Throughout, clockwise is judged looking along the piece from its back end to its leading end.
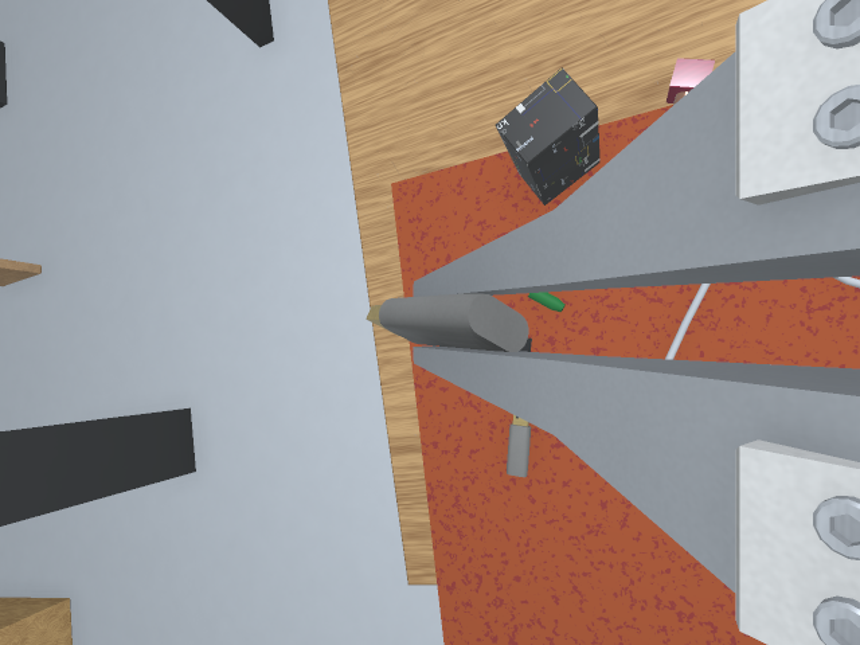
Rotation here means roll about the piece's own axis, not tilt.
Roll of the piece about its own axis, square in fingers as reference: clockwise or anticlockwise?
clockwise
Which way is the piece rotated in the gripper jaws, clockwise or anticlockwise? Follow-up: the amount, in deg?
25 degrees clockwise
